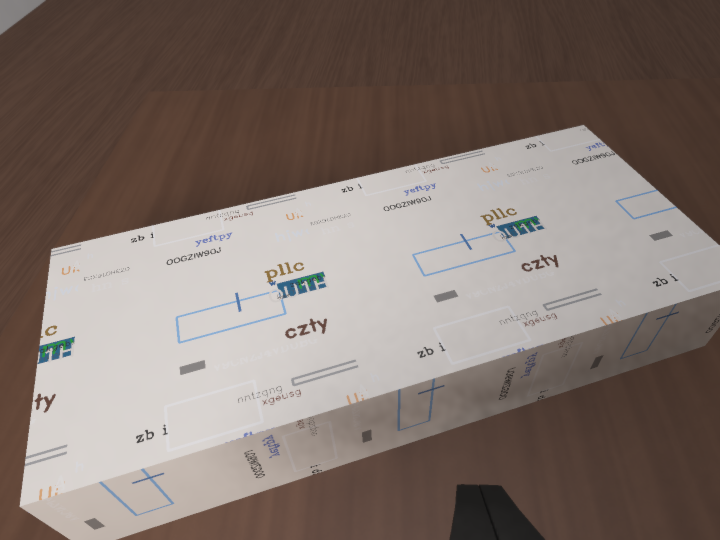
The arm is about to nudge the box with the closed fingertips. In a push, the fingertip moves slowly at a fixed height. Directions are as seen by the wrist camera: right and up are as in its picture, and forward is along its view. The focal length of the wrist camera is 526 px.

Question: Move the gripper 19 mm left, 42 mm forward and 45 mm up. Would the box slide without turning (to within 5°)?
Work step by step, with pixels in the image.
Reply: The push goes from (478, 492) to (392, 302).
In the image, it goes mostly up.
The center of mass is at (380, 297). Projected to the push's height, it's at (380, 276).
The push's line passes through the center of mass.
Pushing up, through the center of mass, slides it with almost no turn.
Answer: Yes

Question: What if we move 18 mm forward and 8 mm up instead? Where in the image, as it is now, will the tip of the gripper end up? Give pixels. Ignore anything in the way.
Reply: (464, 439)

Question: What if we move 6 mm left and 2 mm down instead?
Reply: (455, 501)

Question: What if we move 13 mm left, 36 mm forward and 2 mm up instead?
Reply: (412, 439)
